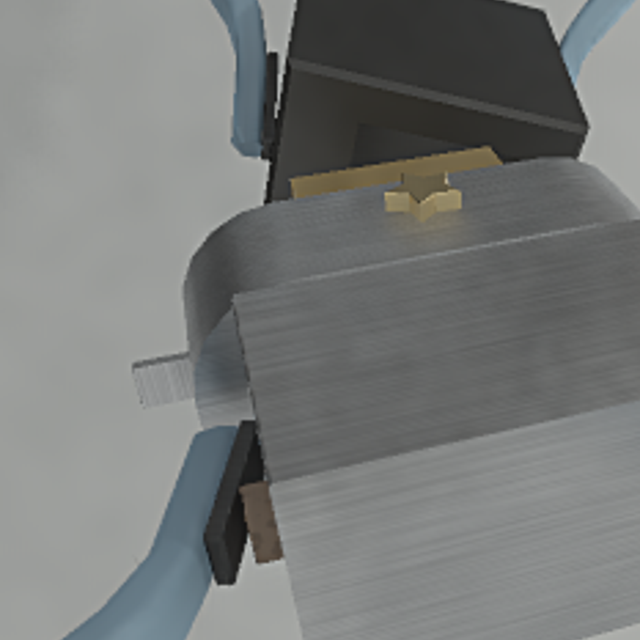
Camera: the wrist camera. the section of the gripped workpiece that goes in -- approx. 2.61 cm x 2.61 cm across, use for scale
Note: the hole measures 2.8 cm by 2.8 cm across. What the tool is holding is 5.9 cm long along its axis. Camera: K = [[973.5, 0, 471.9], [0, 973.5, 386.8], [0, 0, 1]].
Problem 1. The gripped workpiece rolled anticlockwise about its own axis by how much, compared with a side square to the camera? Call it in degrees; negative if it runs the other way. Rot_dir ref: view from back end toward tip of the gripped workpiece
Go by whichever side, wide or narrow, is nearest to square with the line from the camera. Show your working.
Across its tip, its midline runs from [308, 263] to [484, 231]
Square to the camera, that would run from [317, 288] to [478, 206]
So it's rolled about 19° clockwise
Final answer: -19
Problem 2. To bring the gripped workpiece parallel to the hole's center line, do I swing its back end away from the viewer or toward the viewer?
away
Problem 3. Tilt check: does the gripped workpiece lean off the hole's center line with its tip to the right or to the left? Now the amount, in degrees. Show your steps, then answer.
Tip at [398, 247]
50 mm back along its center line: [517, 483]
If it were straight, that would be at [407, 518]
The difference has a component of 111.6 px to the right
At about 10.22 px/mm, that's 111.6 / 10.22 = 10.9 mm
Its back end leans asin(10.9 / 50) = 13° that way, so its tip points to the left
Final answer: 13 degrees left
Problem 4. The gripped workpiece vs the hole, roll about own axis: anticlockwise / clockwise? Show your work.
Across its tip, its midline runs from [308, 263] to [484, 231]
Matched to the hole, that would run from [308, 239] to [481, 255]
So it's rolled about 17° anticlockwise
Final answer: anticlockwise
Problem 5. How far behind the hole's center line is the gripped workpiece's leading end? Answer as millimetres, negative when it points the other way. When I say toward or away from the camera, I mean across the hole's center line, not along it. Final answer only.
-5.0
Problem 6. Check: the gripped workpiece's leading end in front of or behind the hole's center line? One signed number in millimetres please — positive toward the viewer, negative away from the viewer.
5.0
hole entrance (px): [432, 227]
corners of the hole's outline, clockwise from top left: [358, 122], [549, 164], [495, 317], [324, 286]
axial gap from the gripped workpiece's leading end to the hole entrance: 13.2 mm
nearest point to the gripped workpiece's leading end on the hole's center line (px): [437, 275]
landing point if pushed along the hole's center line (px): [396, 200]
